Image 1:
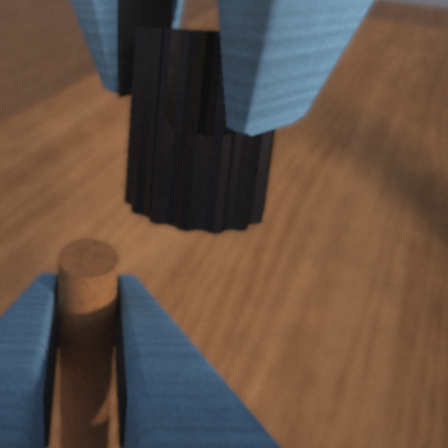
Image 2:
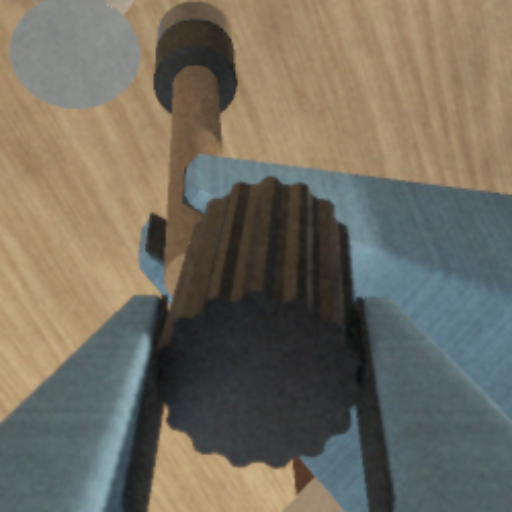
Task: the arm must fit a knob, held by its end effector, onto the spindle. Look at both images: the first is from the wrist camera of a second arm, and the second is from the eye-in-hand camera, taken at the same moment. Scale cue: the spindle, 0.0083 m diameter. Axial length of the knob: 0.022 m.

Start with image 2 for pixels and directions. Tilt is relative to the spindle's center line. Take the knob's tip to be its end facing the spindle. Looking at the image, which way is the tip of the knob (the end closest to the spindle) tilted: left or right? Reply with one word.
right
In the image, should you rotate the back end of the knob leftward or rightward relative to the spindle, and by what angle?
Rightward, 8°
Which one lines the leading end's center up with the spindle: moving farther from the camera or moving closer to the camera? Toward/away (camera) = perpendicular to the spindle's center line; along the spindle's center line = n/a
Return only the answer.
Farther
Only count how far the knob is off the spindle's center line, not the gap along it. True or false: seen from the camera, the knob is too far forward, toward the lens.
True
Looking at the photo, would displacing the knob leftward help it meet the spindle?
Yes
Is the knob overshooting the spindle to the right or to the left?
right
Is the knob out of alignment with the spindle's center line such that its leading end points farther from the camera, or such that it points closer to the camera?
Farther
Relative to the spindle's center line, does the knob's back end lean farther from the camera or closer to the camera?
Closer
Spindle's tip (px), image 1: [88, 256]
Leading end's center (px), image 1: [192, 204]
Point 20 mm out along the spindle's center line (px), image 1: [91, 120]
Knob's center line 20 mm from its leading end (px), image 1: [207, 44]
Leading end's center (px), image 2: [270, 250]
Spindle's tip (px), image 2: [198, 278]
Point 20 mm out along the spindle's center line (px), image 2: [199, 407]
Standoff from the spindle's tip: 9.1 mm
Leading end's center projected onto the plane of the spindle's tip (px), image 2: [263, 203]
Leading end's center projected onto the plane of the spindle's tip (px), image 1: [185, 261]
